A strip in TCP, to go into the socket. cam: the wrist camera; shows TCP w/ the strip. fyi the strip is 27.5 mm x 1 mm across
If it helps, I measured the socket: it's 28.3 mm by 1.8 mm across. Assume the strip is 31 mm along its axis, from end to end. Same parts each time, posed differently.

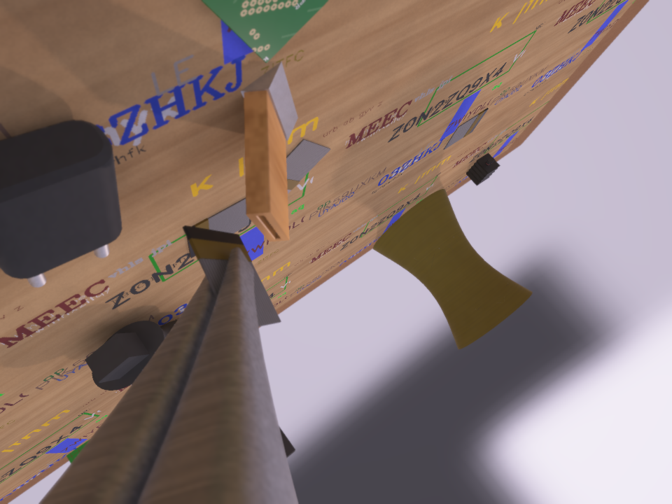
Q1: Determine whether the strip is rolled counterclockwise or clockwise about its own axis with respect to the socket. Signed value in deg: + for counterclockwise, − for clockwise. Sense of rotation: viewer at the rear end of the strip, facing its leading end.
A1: 17
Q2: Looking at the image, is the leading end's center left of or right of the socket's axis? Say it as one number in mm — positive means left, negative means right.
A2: 16.9
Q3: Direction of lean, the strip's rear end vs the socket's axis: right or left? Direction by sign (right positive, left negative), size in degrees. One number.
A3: 24
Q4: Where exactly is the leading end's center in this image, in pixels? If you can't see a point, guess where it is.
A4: (213, 231)
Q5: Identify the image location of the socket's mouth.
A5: (270, 228)
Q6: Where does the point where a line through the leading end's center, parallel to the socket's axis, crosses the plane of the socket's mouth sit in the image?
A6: (213, 222)
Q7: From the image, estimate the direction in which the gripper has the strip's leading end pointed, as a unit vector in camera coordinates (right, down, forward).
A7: [-0.46, -0.86, 0.21]

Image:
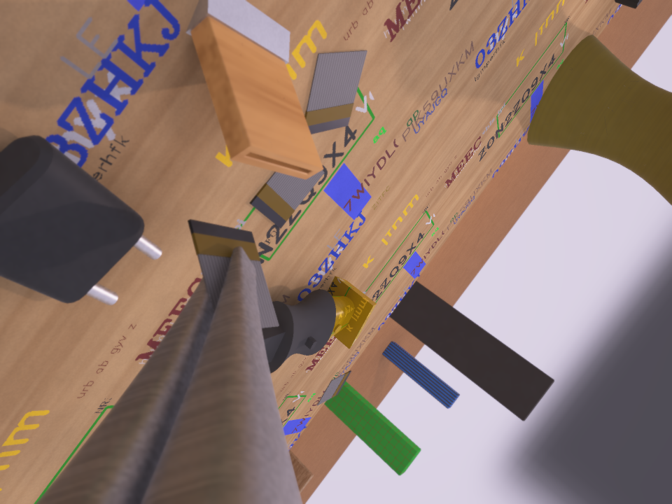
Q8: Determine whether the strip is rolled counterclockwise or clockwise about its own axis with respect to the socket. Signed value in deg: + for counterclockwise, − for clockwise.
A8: -5
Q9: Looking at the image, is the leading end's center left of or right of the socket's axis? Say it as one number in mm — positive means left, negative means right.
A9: 21.0
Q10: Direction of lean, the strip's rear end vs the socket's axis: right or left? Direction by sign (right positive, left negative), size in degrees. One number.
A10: -1
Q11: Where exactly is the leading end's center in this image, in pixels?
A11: (222, 226)
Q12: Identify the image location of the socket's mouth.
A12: (281, 164)
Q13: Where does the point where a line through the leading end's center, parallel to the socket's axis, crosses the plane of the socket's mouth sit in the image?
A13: (215, 203)
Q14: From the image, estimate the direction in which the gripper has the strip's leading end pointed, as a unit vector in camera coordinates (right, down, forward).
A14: [-0.31, -0.92, 0.24]

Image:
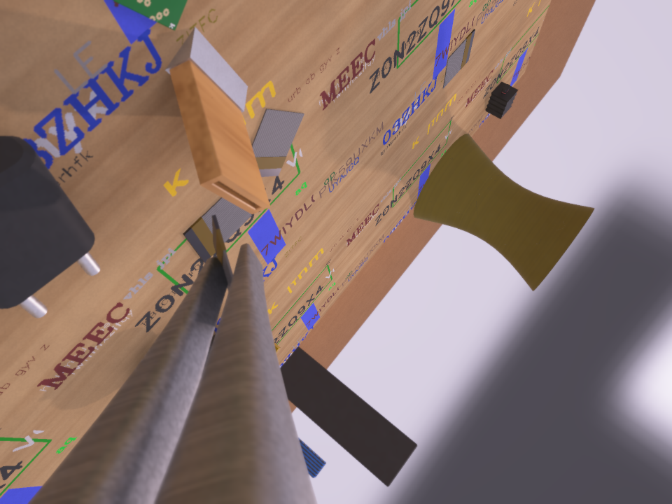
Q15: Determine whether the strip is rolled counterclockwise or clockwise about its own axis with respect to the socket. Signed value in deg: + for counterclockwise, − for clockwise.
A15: -28
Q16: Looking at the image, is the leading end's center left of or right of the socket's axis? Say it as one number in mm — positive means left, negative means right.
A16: 9.6
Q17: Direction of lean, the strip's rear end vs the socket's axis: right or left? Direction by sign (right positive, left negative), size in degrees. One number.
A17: 1
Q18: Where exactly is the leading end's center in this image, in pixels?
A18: (214, 230)
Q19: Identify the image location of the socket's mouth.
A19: (238, 196)
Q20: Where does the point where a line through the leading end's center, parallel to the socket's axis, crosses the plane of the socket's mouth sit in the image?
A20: (206, 201)
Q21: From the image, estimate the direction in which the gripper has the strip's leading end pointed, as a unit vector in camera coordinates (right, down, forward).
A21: [-0.32, -0.93, 0.17]

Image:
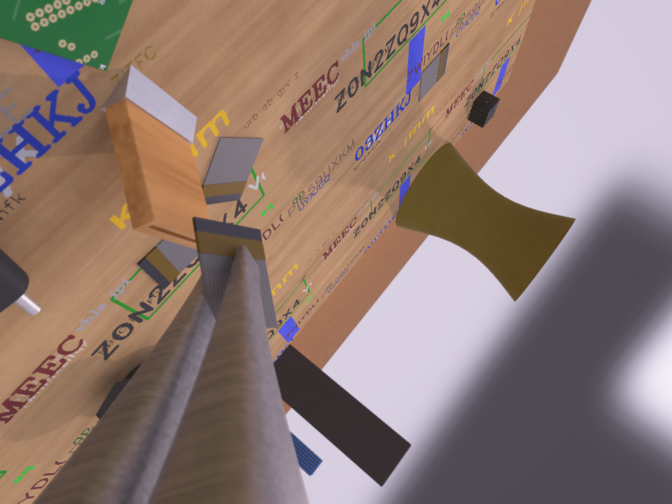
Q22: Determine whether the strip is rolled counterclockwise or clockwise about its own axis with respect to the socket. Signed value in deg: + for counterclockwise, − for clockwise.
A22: 15
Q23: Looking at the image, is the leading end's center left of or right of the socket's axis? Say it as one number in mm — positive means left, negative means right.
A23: -14.6
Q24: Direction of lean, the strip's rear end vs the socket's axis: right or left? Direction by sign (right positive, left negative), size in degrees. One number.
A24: -6
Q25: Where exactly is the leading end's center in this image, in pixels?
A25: (229, 224)
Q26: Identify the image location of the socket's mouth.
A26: (179, 236)
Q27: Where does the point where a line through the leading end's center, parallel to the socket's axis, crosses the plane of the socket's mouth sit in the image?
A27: (226, 216)
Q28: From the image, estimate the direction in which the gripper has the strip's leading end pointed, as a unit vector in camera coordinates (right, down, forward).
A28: [-0.21, -0.95, 0.21]

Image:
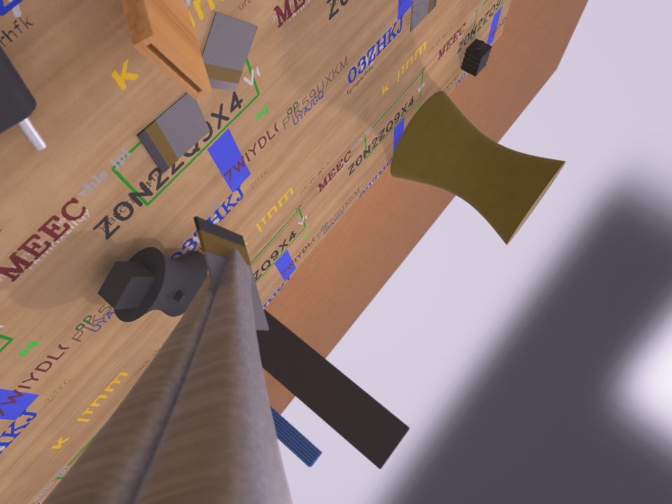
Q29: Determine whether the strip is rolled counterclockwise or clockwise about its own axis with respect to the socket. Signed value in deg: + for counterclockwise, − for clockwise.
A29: 0
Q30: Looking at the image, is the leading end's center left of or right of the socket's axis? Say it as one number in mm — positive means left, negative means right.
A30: 0.0
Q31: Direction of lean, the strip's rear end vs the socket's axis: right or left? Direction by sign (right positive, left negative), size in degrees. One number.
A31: 0
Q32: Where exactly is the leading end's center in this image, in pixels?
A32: (220, 227)
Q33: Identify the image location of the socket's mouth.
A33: (176, 70)
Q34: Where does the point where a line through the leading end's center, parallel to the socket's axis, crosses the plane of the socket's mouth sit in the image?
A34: (176, 70)
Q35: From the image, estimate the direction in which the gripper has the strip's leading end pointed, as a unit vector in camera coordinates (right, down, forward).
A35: [-0.31, -0.92, 0.24]

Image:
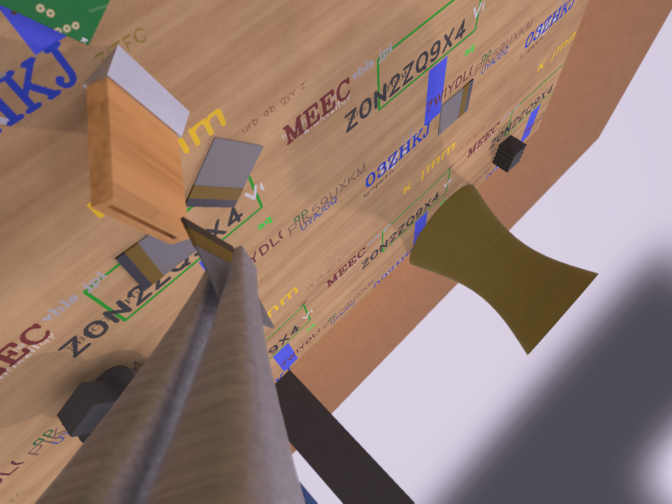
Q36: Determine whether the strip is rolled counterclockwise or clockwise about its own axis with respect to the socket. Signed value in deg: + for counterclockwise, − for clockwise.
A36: 0
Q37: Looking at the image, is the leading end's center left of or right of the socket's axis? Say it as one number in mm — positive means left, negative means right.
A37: -17.1
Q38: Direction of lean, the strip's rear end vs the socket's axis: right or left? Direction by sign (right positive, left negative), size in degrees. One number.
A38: 15
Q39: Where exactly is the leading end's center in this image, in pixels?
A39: (208, 233)
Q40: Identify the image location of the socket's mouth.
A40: (145, 224)
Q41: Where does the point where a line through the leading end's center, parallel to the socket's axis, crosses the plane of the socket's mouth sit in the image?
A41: (207, 223)
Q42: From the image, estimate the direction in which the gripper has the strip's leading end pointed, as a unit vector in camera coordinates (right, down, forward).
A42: [-0.49, -0.78, 0.40]

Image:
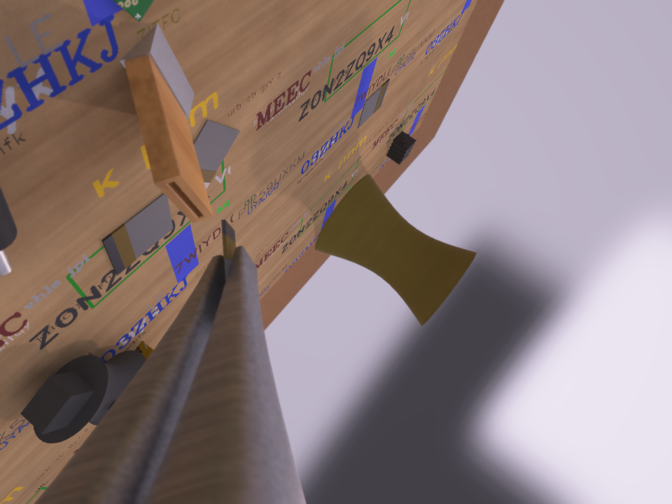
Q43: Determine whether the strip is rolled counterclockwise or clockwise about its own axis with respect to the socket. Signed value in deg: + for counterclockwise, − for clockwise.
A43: -5
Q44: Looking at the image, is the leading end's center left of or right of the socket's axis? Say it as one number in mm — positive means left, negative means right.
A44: -9.5
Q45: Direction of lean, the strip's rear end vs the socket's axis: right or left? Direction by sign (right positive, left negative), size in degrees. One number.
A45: -12
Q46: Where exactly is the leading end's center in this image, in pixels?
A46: (228, 225)
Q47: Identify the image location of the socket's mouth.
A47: (187, 201)
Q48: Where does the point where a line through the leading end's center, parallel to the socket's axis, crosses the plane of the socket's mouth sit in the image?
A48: (219, 192)
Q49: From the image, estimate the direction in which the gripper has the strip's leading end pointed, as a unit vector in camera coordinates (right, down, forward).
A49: [-0.07, -1.00, 0.05]

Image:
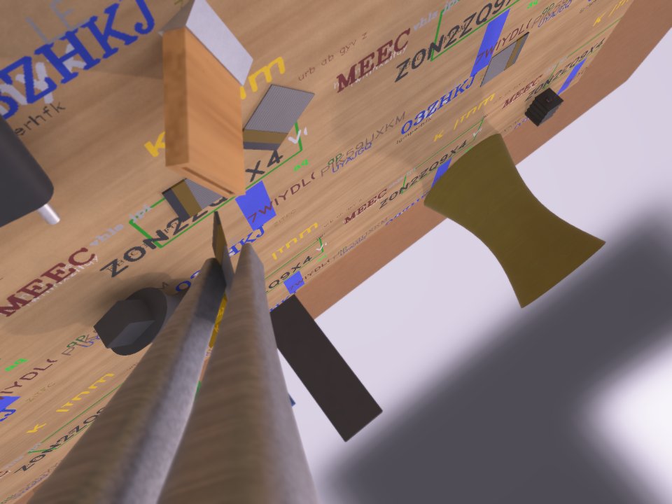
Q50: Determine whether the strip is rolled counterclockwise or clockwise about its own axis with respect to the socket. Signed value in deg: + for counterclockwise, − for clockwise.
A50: -31
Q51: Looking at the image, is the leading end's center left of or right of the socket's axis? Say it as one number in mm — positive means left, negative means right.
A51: -0.8
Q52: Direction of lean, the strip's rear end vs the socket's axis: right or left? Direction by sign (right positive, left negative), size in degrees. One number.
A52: 12
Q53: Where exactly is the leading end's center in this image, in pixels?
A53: (214, 229)
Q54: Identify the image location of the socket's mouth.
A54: (209, 182)
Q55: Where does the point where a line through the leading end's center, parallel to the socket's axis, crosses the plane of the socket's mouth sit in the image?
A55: (212, 185)
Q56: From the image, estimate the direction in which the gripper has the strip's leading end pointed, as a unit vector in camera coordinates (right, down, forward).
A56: [-0.31, -0.92, 0.24]
